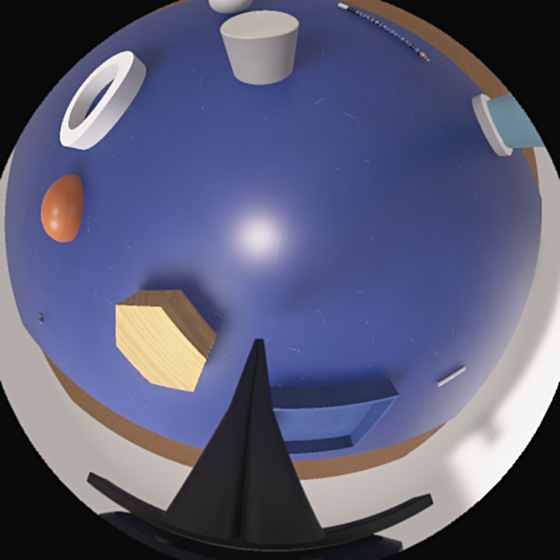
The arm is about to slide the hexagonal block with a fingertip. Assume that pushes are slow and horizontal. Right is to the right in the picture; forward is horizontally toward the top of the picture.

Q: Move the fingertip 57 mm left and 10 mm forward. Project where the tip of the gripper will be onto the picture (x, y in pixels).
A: [174, 323]

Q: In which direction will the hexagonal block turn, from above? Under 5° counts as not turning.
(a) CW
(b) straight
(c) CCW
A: c
